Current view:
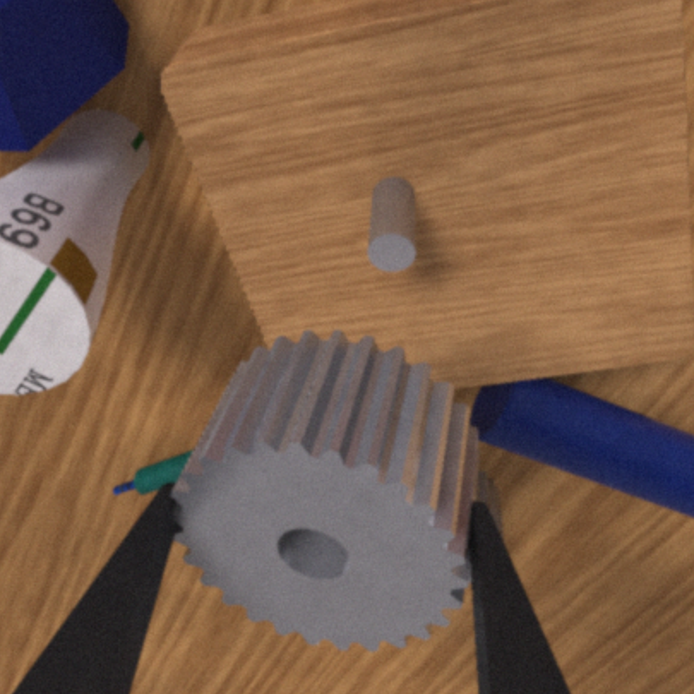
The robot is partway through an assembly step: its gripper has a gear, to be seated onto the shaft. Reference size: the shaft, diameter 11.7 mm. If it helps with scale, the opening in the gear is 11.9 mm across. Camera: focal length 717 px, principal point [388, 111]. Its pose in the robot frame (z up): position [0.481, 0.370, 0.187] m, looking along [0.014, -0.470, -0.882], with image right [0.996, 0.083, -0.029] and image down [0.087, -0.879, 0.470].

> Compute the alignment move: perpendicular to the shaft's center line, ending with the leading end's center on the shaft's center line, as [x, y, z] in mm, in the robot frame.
[6.3, 4.0, 0.0]
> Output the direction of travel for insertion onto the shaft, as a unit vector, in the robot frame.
[0.00, 0.00, -1.00]
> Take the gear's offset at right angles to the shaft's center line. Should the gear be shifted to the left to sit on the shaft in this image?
No
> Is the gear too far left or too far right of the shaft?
left
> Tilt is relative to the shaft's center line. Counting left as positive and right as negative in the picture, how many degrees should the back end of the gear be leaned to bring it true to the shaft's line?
-10°
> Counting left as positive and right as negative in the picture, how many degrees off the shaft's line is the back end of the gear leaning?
10°
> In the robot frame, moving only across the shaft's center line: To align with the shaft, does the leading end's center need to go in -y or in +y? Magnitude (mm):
+y, 4.0 mm
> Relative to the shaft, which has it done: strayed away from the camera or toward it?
away
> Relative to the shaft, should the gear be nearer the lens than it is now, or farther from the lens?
Nearer
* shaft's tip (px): [391, 253]
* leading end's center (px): [349, 432]
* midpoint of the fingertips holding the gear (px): [325, 504]
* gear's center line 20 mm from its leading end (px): [319, 532]
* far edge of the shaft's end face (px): [390, 271]
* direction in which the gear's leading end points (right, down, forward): [0.19, -0.41, 0.89]
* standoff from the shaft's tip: 48.0 mm
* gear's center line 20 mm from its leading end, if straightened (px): [339, 538]
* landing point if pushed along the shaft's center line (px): [364, 263]
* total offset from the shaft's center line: 7.5 mm
